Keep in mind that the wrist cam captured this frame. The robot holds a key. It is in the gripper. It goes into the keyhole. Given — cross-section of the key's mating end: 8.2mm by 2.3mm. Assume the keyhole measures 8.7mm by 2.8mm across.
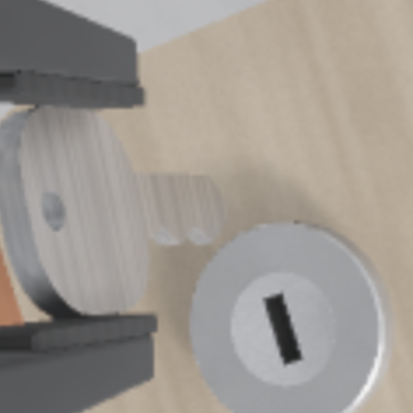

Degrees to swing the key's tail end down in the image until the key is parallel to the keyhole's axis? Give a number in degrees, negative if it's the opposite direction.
0
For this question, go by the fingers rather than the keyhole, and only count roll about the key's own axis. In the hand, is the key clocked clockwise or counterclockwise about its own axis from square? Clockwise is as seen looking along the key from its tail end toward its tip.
counterclockwise
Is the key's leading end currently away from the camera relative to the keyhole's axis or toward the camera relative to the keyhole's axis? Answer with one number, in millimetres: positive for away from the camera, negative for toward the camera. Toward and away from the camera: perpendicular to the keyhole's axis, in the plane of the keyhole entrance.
5
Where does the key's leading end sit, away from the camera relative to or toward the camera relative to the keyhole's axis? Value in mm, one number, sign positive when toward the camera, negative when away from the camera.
-5
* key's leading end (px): (218, 210)
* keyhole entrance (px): (283, 329)
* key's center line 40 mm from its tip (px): (28, 213)
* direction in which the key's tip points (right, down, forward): [0.31, -0.12, 0.94]
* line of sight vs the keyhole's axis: 25°
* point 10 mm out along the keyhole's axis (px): (247, 336)
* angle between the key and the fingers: 0°
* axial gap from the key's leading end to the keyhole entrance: 5 mm
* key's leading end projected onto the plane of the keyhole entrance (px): (234, 209)
